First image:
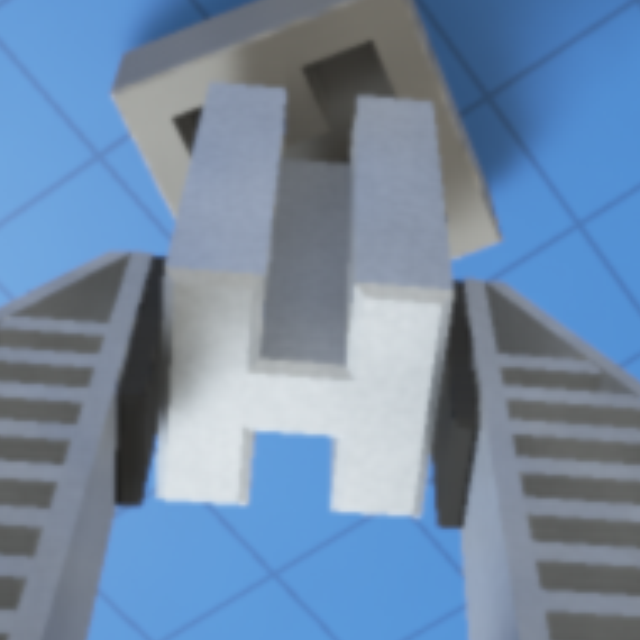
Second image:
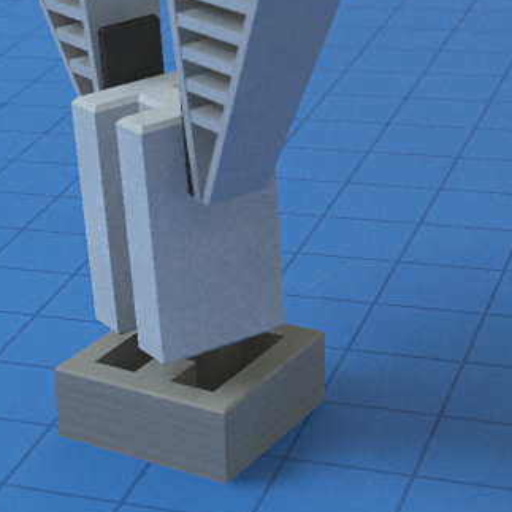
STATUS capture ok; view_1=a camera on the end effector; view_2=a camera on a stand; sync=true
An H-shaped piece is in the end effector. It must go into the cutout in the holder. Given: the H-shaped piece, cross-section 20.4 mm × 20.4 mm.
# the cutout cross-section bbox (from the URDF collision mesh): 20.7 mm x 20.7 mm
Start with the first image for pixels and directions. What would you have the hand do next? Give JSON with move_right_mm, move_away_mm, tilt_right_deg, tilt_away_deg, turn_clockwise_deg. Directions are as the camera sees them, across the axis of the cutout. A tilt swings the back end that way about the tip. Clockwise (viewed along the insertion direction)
{"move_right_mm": 0.0, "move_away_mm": 0.0, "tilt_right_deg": 2, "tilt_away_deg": -2, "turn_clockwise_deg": -27}

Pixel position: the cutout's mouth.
[313, 171]

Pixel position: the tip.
[313, 187]

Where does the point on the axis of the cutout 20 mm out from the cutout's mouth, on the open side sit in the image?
[314, 266]

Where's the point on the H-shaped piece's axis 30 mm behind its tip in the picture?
[301, 361]

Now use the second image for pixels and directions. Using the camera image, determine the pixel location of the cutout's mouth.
[189, 349]

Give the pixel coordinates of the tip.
[188, 325]

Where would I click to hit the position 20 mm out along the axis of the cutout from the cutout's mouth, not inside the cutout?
[185, 225]

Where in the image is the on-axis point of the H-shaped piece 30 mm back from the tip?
[171, 134]

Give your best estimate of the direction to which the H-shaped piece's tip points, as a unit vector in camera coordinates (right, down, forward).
[0.14, 0.89, 0.43]

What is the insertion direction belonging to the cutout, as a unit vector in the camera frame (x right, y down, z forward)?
[0.10, 0.89, 0.44]

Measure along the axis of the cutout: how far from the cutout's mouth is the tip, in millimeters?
3.9 mm

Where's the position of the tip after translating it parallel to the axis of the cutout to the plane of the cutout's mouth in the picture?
[189, 349]

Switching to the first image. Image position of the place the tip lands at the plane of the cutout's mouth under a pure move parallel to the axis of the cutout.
[313, 171]
